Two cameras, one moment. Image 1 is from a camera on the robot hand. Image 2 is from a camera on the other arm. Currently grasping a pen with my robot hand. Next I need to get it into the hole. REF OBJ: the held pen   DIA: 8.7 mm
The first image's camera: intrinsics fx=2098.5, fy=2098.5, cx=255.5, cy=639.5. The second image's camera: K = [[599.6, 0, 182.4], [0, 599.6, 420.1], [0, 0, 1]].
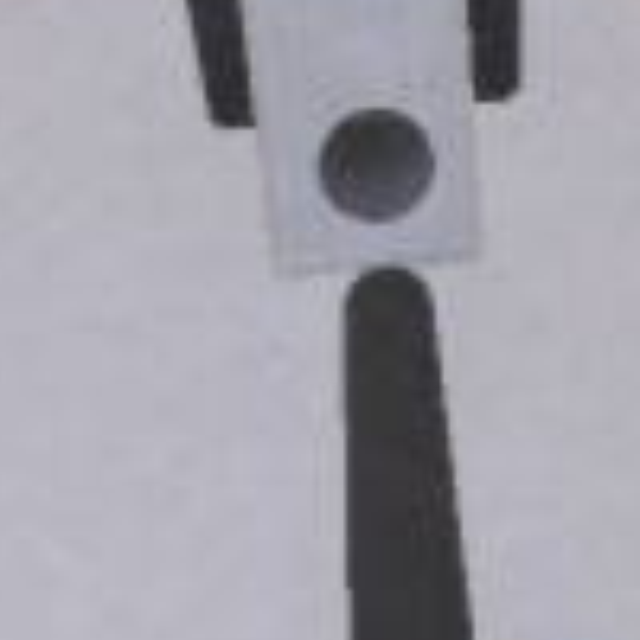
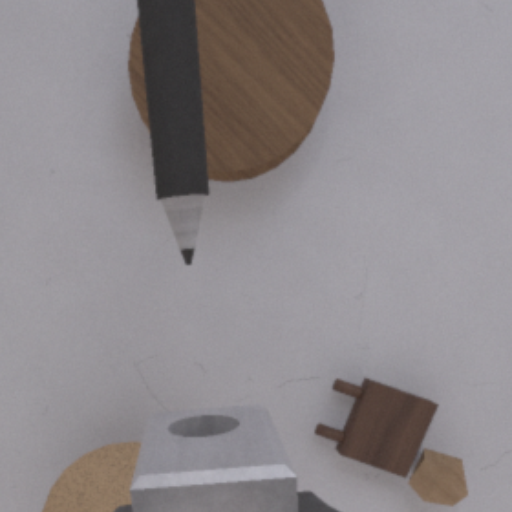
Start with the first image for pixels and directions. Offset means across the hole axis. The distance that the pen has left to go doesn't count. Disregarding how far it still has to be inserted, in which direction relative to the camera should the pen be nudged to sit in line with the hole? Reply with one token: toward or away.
toward
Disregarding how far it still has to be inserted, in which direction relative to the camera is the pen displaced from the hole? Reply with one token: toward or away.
away
